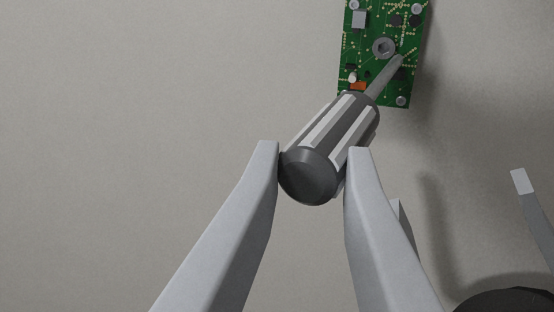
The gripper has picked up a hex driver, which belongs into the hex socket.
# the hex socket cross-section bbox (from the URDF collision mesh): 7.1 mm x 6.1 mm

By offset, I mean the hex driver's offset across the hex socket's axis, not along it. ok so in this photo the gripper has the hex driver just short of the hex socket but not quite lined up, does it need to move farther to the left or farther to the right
farther to the left

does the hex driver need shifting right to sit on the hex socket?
no

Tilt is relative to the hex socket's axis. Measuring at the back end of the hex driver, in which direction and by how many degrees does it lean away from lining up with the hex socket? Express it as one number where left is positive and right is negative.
+11°

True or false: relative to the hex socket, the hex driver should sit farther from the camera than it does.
False

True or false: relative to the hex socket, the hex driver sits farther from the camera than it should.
True
